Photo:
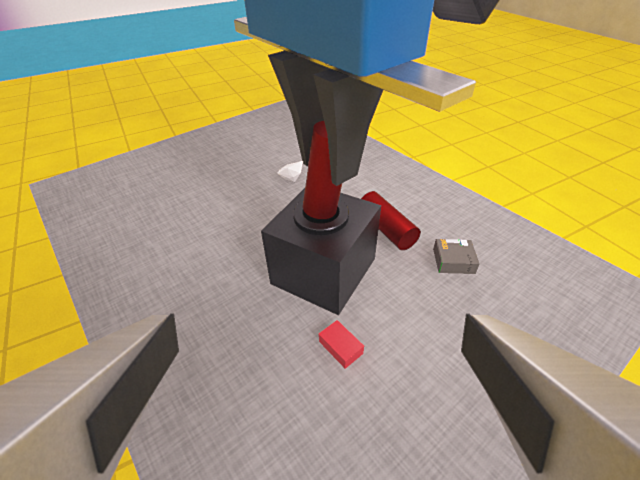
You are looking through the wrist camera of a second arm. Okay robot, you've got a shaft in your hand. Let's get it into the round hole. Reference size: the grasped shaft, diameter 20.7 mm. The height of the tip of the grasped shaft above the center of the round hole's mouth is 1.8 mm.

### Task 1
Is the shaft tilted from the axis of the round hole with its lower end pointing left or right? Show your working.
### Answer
Lower end at [319, 208]
30 mm back along its center line: [327, 165]
If it were straight, that would be at [318, 165]
The difference has a component of 8.8 px right
At about 1.82 px/mm, that's 8.8 / 1.82 = 4.8 mm
Its rear end leans asin(4.8 / 30) = 9° that way, so its lower end points left
So: Left
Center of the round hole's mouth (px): [321, 211]
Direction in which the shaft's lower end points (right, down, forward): [-0.14, 0.72, 0.68]
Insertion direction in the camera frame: [0.02, 0.72, 0.69]
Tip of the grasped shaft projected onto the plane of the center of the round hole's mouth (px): [319, 210]
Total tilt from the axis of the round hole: 9 degrees
